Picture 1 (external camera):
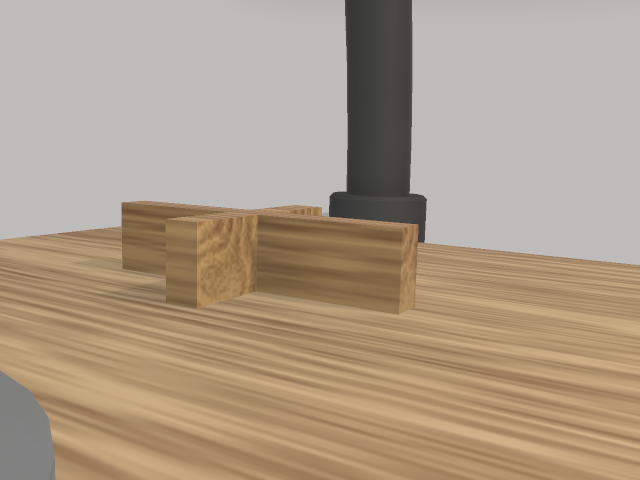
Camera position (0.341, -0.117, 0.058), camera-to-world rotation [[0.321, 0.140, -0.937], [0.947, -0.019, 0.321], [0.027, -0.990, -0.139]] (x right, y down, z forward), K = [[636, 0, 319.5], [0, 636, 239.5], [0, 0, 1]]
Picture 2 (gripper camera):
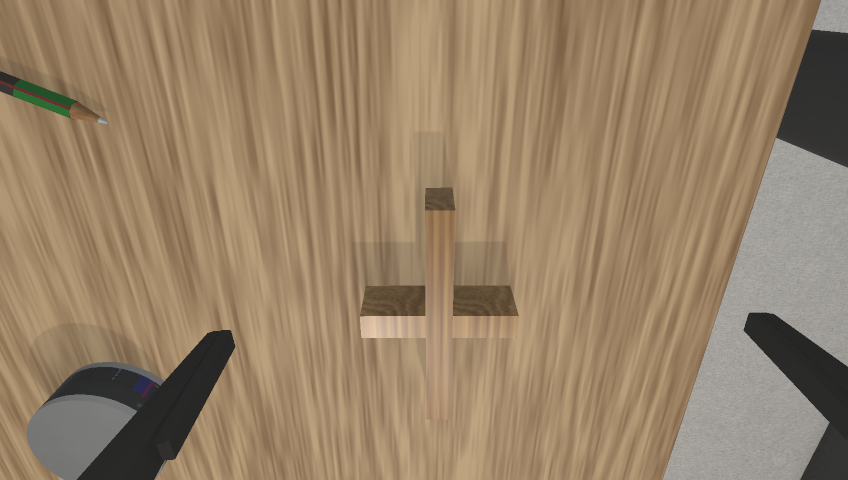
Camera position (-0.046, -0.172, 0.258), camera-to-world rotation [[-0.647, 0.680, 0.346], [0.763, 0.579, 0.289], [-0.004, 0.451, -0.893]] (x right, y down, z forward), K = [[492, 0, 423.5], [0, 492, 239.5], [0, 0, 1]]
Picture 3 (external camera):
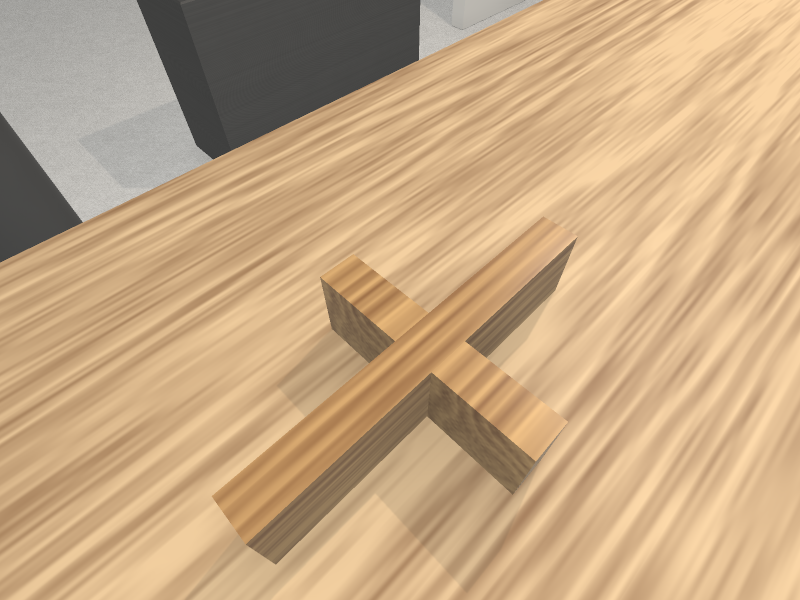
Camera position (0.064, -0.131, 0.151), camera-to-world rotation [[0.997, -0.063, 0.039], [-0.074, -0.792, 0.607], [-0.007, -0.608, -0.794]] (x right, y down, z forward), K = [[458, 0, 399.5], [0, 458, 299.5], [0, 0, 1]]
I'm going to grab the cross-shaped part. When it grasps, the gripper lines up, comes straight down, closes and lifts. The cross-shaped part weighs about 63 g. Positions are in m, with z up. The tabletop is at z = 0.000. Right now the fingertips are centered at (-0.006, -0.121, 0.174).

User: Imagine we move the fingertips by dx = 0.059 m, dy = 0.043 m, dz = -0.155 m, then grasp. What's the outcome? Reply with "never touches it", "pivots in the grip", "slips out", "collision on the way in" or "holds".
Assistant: holds

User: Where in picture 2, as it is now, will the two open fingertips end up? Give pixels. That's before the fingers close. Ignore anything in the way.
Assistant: (343, 267) and (535, 261)

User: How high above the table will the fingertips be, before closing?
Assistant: 0.019 m
